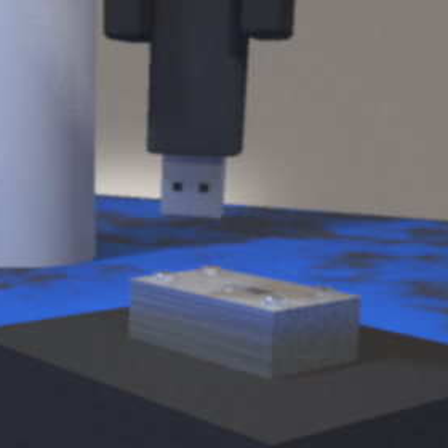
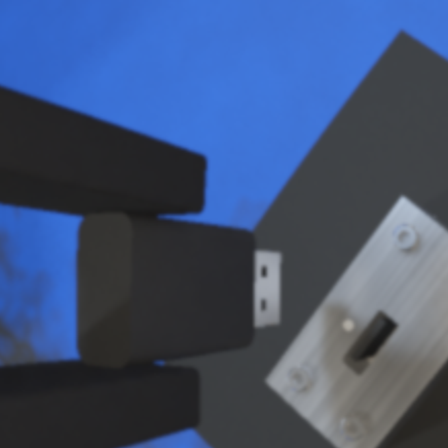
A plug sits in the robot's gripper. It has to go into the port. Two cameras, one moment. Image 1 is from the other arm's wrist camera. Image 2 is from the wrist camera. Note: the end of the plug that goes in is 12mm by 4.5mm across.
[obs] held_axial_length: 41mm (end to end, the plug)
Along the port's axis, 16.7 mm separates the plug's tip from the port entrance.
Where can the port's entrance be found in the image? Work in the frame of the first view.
(246, 289)

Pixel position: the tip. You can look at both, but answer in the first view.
(191, 215)

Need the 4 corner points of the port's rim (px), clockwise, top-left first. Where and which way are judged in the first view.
(217, 286), (234, 283), (275, 292), (258, 294)

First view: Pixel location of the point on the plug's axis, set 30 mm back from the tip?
(198, 57)

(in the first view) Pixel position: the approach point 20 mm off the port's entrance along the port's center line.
(250, 193)

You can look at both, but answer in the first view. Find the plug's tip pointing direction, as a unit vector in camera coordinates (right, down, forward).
[-0.01, 0.95, 0.30]

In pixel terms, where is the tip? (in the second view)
(268, 287)

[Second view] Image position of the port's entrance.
(369, 343)

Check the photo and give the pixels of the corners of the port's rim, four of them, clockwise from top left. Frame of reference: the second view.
(379, 308), (400, 325), (360, 377), (340, 360)

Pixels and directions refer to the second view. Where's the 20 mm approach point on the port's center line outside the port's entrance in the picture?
(328, 350)

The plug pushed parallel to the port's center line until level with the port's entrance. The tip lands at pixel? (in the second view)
(308, 289)

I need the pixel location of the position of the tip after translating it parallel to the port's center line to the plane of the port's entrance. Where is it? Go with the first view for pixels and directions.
(189, 297)

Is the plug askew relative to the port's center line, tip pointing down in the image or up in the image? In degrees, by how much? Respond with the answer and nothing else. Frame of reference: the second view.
up, 1.4°

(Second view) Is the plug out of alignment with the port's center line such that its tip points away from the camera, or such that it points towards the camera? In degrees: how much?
towards, 1.1°

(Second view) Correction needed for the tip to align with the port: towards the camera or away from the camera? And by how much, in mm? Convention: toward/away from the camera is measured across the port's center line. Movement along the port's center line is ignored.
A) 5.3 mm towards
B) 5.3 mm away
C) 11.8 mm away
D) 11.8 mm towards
D

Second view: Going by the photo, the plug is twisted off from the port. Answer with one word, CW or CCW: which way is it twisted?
CCW

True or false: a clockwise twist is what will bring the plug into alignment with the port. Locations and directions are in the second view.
True

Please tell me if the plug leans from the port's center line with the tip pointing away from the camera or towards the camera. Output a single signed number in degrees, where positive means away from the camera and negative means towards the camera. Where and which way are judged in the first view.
1.3
